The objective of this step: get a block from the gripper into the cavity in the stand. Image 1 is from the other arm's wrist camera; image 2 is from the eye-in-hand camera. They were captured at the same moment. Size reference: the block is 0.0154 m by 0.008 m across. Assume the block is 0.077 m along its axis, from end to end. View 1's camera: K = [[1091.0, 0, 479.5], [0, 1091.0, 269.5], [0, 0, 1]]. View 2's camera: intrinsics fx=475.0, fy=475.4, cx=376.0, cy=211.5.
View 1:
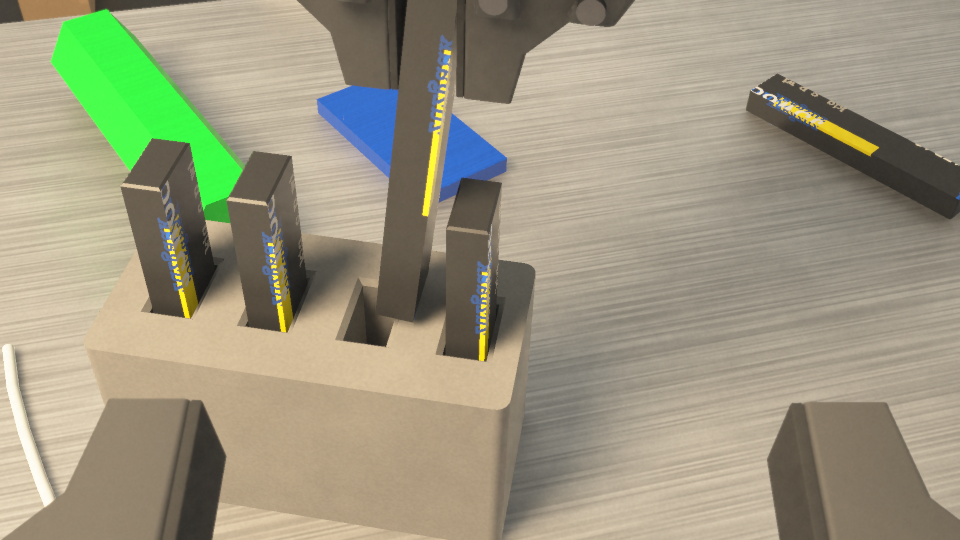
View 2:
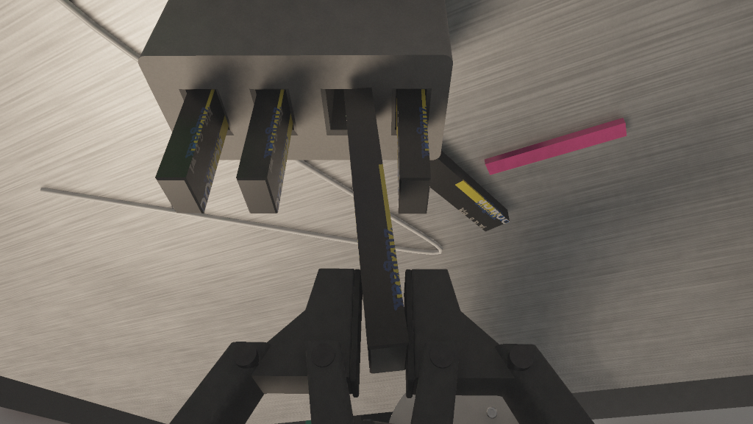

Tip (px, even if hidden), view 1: (402, 294)
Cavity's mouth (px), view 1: (373, 311)
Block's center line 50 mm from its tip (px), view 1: (426, 102)
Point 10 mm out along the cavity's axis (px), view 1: (371, 277)
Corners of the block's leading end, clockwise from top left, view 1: (393, 267), (425, 274), (411, 322), (378, 314)
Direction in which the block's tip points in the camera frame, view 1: [-0.14, 0.70, 0.70]
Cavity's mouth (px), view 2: (342, 113)
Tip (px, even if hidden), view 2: (358, 108)
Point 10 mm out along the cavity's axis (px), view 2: (340, 136)
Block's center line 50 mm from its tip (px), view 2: (375, 249)
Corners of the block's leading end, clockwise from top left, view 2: (345, 89), (369, 87), (371, 124), (348, 126)
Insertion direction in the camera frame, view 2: [0.01, -0.81, 0.59]
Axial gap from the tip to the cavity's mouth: 2.2 mm
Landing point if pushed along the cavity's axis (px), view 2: (359, 103)
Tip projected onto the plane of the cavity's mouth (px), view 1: (402, 301)

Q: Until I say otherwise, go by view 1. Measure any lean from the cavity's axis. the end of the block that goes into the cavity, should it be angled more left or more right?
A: right

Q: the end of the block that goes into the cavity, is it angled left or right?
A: left

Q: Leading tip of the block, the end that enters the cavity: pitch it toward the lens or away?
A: Toward the lens

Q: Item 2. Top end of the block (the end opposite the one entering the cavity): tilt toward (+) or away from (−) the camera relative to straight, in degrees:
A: 2°

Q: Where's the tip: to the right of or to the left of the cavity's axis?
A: Right

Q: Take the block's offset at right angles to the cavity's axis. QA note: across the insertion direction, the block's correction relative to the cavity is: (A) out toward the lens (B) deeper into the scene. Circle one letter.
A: A

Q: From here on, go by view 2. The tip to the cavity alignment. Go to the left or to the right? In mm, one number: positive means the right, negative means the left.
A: -4.8

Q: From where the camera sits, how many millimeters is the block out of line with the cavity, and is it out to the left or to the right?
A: 4.8 mm, to the right
